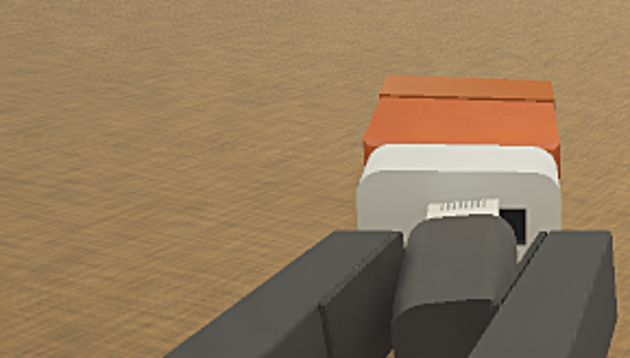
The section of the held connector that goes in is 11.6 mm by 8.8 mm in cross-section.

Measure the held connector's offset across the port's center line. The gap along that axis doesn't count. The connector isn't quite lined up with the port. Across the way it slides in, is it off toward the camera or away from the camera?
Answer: toward
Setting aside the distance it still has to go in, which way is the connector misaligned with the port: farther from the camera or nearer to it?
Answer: Nearer
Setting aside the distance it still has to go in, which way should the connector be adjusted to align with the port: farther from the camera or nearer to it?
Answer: Farther
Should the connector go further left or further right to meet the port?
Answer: right
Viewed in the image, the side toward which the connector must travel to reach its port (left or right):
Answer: Right
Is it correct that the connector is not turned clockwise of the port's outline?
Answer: Yes
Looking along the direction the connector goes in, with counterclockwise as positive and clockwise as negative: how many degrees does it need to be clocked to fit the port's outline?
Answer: -5°
